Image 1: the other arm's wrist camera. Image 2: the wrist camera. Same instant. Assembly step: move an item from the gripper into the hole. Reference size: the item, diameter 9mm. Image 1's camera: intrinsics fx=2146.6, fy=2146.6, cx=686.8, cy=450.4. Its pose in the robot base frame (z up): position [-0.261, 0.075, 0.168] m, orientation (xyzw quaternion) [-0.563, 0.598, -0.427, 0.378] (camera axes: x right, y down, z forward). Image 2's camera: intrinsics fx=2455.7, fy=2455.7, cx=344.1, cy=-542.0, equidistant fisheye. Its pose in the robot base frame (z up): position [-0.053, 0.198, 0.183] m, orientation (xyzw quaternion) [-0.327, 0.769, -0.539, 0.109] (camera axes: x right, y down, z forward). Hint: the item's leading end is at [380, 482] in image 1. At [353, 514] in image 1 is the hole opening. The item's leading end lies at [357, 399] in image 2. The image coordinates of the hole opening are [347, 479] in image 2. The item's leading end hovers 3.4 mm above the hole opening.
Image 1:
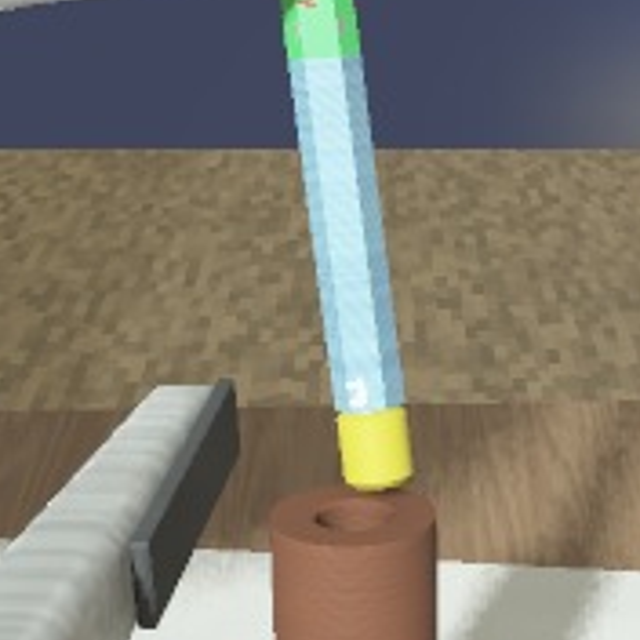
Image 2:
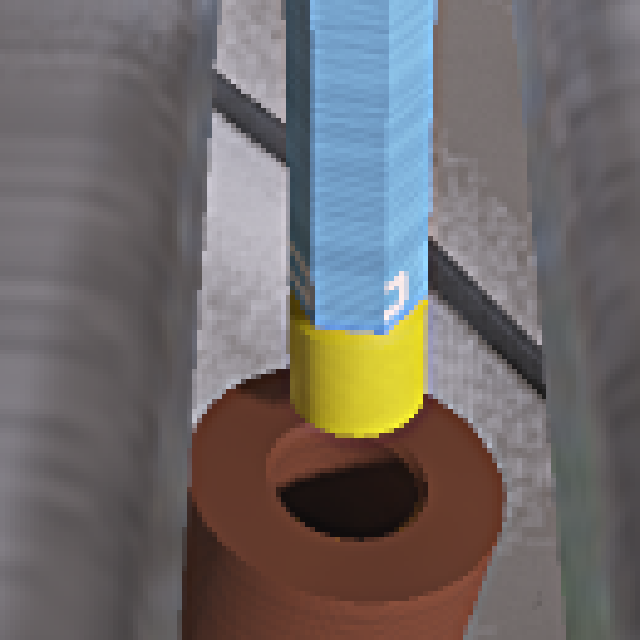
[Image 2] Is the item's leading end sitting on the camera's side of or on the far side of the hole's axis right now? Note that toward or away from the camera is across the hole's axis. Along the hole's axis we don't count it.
far side

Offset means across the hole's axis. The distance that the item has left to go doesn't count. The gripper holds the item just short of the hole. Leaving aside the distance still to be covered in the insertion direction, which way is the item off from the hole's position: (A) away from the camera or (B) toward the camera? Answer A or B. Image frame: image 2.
A

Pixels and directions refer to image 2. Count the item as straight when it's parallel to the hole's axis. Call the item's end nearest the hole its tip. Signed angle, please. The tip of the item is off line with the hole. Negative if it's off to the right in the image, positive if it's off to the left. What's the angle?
-10.5°

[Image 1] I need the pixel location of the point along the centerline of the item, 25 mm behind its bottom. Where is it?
[355, 294]

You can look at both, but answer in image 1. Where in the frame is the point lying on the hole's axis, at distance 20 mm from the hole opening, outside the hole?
[349, 368]

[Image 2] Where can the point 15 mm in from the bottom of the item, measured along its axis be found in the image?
[358, 236]

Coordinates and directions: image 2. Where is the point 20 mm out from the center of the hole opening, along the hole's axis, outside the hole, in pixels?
[407, 267]

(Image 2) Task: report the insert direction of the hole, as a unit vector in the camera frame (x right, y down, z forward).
[-0.18, 0.90, 0.40]

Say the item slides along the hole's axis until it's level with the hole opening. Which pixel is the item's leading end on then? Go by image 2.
[348, 433]

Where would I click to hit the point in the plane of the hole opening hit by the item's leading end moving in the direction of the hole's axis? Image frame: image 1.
[380, 506]

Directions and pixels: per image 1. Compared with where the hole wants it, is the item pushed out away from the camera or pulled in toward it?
Pushed out

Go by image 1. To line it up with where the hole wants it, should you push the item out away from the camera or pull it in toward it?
Pull in
